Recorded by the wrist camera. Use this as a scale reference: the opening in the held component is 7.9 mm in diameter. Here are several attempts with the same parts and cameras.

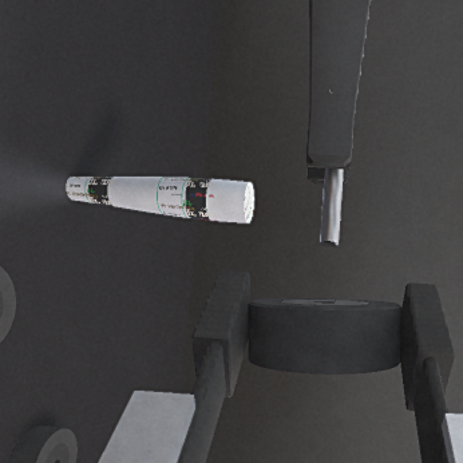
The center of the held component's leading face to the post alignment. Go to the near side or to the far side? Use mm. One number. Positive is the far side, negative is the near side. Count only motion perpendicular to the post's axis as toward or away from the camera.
1
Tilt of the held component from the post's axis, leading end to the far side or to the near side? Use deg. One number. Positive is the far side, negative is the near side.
-11
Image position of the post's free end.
(328, 245)
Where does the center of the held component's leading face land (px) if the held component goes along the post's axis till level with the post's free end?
(329, 244)
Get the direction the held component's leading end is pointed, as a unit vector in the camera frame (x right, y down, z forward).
[0.02, -1.00, -0.09]

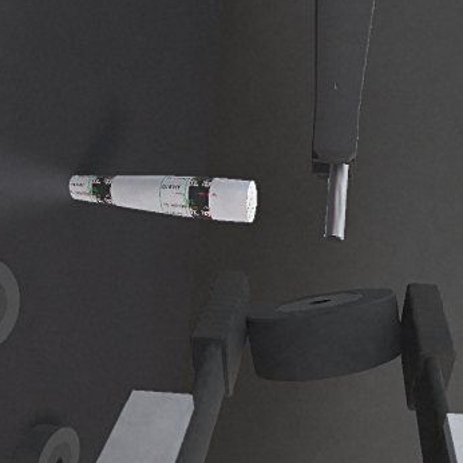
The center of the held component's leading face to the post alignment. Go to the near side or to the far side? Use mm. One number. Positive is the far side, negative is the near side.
2
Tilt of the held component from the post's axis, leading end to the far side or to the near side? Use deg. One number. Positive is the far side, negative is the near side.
-16
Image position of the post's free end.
(333, 239)
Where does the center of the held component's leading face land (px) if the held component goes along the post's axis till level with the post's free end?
(324, 237)
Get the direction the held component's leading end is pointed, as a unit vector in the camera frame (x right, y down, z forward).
[-0.16, -0.97, -0.15]
